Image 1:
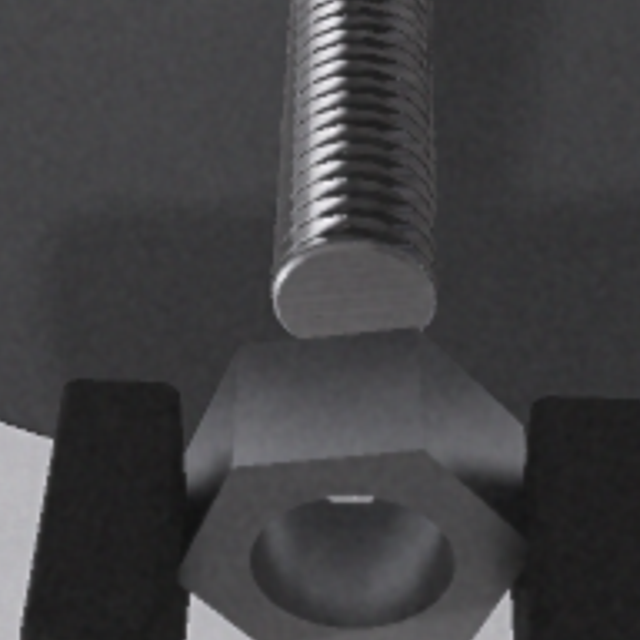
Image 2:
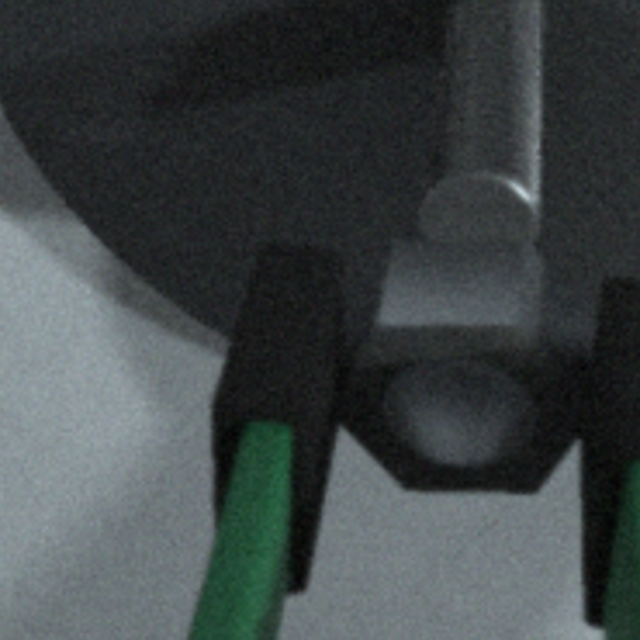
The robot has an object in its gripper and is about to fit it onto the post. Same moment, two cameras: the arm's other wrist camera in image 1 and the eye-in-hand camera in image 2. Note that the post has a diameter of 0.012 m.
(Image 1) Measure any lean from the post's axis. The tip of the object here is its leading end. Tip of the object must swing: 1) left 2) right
2
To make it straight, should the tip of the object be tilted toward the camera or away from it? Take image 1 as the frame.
The tip should be tilted 3° toward the camera.
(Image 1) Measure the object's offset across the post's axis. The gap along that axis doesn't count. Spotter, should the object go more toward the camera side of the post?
No
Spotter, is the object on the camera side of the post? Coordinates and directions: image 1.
Yes
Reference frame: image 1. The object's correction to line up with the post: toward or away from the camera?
Away
